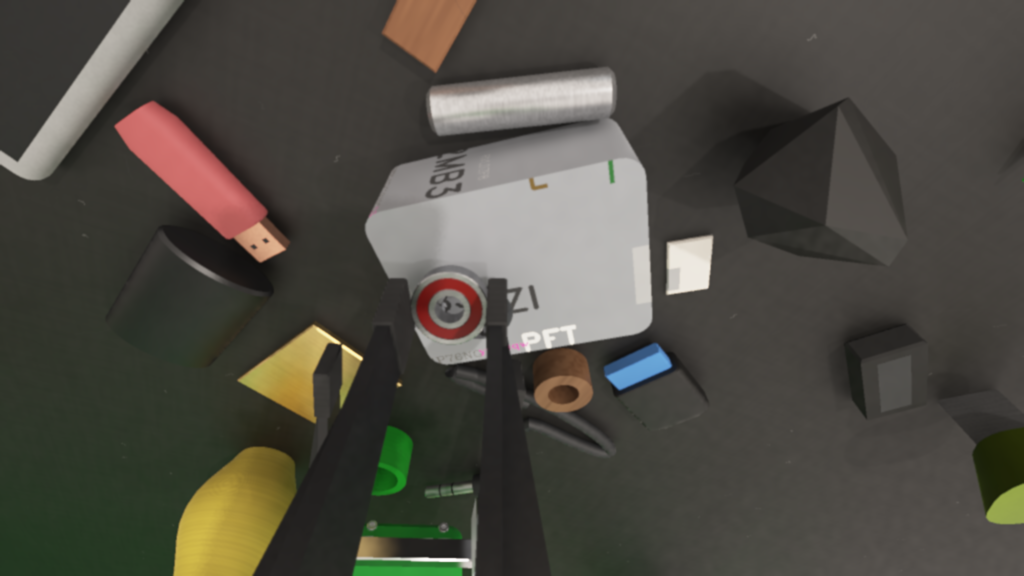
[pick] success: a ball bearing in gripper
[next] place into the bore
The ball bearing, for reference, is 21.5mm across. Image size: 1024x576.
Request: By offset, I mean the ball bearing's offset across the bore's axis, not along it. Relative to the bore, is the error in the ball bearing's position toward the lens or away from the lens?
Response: Toward the lens

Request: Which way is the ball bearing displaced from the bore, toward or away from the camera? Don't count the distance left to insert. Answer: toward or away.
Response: toward

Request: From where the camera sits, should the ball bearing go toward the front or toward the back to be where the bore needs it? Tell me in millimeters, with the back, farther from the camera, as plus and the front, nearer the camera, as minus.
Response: +7.2 mm

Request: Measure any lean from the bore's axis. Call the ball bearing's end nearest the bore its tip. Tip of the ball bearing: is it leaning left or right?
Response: Right.

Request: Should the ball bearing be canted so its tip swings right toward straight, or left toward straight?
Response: Left

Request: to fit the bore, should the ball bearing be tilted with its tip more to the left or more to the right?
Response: left

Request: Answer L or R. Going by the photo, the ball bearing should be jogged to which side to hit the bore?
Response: R

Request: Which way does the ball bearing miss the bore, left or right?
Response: left

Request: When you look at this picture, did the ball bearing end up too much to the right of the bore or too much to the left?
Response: left

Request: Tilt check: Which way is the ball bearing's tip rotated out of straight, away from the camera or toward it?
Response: The tip is rotated 19° away from the camera.
